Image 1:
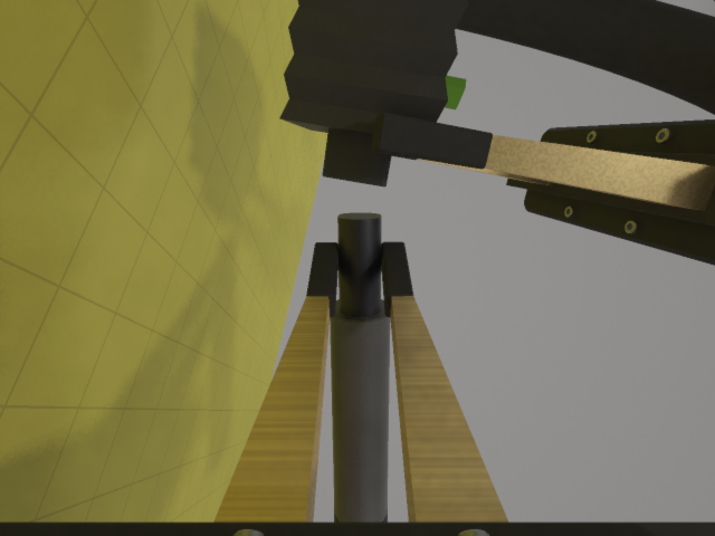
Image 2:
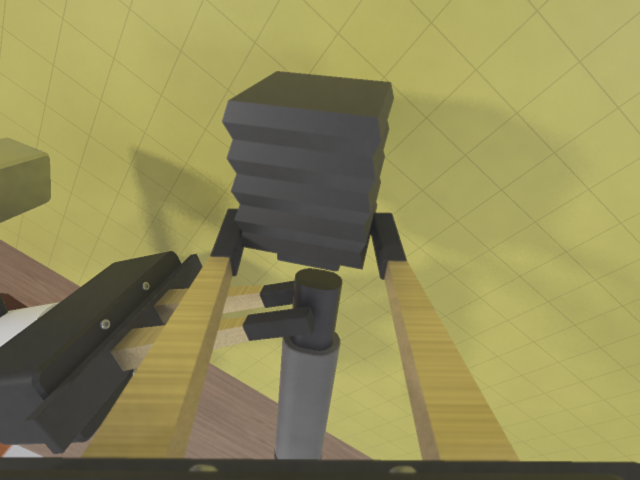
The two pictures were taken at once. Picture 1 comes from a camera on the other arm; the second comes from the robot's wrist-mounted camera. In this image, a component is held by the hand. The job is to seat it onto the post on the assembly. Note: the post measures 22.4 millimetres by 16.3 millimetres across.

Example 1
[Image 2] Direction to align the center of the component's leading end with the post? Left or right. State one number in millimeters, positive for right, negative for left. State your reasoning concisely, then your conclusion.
Leading end at [313, 251], post at [318, 278]
Gap along the axis ≈ 13.3 mm
Pushed straight on, it lands at [310, 276]
Its miss has a component of 8.3 px left
Scale that way ≈ 2.15 px/mm
Offset = 8.3 / 2.15 = 3.9 mm
Answer: +3.9
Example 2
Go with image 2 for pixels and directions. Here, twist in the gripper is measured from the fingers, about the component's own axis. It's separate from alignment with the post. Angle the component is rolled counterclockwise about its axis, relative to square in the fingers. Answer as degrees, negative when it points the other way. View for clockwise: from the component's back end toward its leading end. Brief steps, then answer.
Across its leading end, its midline runs from [284, 246] to [343, 257]
Square in the fingers, that would run from [282, 250] to [343, 252]
So it's rolled about 14° clockwise
Answer: -14
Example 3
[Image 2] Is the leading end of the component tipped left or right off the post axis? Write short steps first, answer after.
Leading end at [313, 251]
50 mm back along its center line: [316, 144]
If it were straight, that would be at [324, 138]
The difference has a component of 7.1 px left
At about 2.66 px/mm, that's 7.1 / 2.66 = 2.7 mm
Its back end leans asin(2.7 / 50) = 3° that way, so its leading end points right
Answer: Right
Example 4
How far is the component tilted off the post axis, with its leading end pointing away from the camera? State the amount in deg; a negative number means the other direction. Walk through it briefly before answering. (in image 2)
If it were straight, the component would be seen about 60° from end-on
It's seen about 51° from end-on
Its back end leans 60 - 51 = 9° toward the camera, so its leading end points away from the camera
Answer: +9
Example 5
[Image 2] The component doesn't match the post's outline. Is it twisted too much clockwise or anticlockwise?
clockwise
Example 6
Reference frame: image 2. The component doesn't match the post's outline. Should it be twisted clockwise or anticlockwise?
anticlockwise
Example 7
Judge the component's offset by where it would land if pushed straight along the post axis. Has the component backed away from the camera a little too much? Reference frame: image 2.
Yes
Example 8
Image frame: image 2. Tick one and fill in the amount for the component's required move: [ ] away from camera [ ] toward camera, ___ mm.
Toward camera, 1.4 mm
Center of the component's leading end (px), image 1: [356, 179]
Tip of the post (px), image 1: [359, 215]
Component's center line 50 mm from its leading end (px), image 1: [381, 24]
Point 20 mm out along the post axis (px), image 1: [359, 160]
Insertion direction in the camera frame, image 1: [0.01, 0.97, 0.24]
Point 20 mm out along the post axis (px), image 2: [323, 240]
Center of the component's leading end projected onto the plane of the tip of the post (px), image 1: [357, 217]
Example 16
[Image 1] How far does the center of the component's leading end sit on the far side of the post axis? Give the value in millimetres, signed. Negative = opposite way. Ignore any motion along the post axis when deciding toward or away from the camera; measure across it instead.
-4.0
